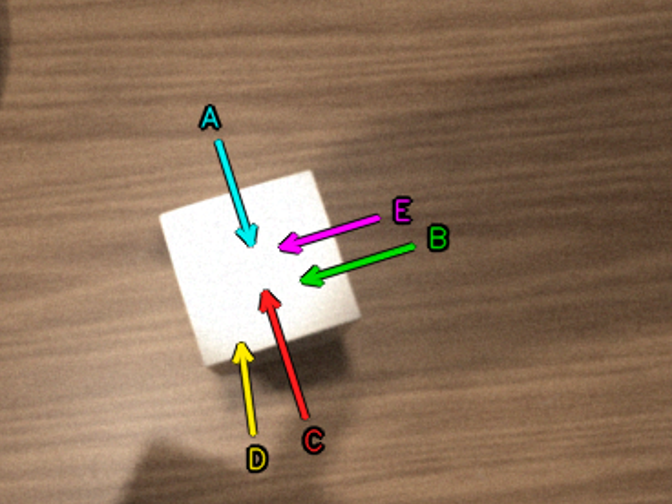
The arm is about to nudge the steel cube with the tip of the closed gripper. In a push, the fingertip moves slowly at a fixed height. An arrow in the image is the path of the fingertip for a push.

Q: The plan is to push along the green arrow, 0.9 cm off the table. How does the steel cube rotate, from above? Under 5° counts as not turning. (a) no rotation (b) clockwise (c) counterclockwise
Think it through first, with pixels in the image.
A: The push goes from [412, 246] to [304, 280].
In the image, it goes mostly left.
The center of mass is at [261, 283]. Projected to the push's height, it's at [262, 291].
The push's line passes through the center of mass.
Pushing left, through the center of mass, slides it with almost no turn.
Answer: a
